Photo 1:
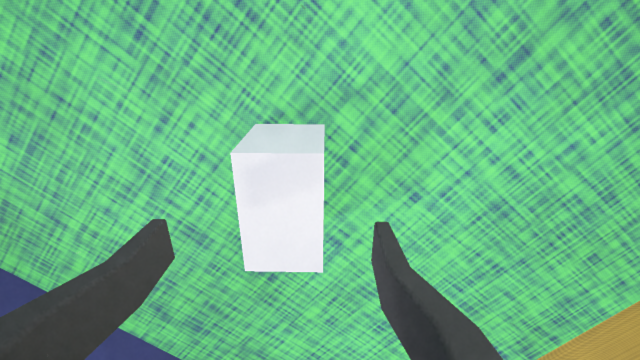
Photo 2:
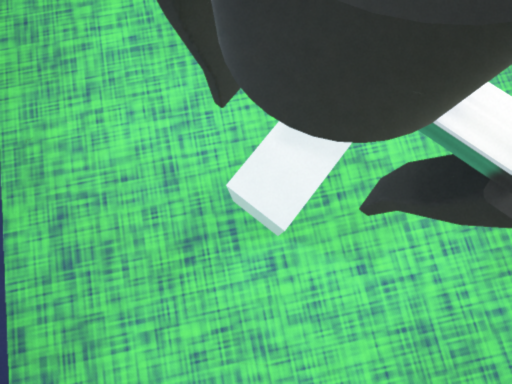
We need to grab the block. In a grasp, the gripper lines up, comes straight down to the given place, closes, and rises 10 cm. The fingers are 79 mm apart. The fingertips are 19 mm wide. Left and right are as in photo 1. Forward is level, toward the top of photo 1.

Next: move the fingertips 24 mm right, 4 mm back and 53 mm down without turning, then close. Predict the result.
A finger hits the block on the way in.

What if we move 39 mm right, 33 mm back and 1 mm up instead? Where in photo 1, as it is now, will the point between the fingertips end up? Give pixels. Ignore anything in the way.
[366, 306]

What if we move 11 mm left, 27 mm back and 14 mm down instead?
[256, 271]

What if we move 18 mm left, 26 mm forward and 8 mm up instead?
[207, 189]

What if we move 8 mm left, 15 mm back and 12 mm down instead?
[260, 253]

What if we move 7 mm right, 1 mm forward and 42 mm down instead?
[298, 191]

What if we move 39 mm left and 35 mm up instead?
[114, 313]

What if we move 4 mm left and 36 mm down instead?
[274, 198]

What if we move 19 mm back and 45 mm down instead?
[286, 221]
